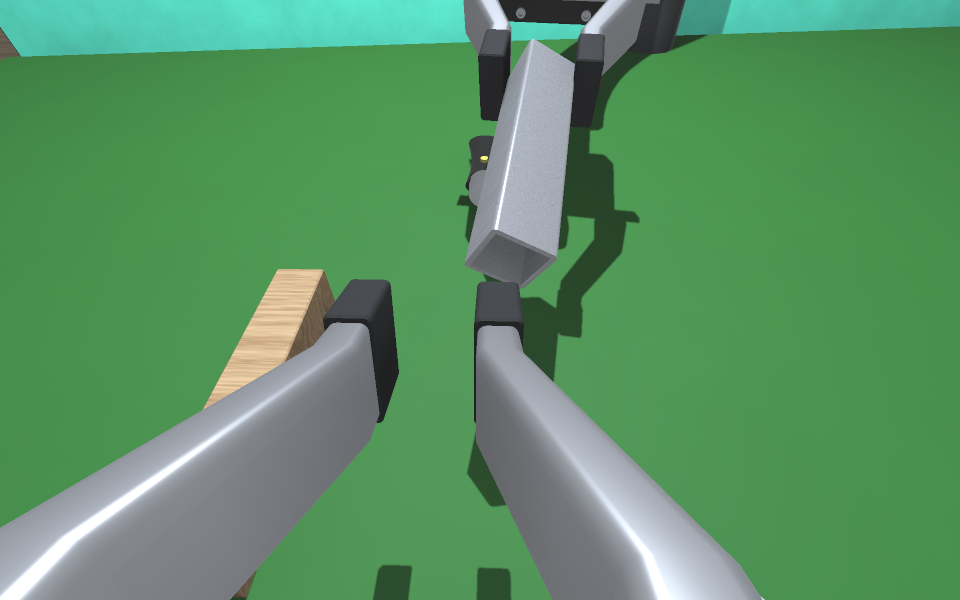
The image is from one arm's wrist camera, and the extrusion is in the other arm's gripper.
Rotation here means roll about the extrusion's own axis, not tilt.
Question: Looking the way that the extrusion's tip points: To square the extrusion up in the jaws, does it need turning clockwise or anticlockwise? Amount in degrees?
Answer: 28° clockwise

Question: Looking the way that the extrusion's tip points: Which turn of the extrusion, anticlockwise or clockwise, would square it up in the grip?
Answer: clockwise

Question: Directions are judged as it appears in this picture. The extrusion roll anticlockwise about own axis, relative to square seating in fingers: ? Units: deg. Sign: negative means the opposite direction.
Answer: -28

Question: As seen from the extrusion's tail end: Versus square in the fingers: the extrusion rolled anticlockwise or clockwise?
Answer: anticlockwise
